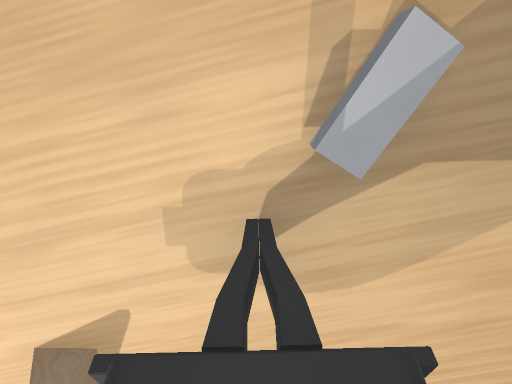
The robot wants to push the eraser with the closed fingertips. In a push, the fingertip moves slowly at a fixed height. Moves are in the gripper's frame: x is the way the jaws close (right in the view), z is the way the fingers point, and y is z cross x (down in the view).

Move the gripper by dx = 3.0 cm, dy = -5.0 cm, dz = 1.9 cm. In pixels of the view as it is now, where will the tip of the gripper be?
[325, 116]

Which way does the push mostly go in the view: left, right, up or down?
up

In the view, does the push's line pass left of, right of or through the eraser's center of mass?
Left of it

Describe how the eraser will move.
It slides, and turns clockwise by about 20° (seen from above).
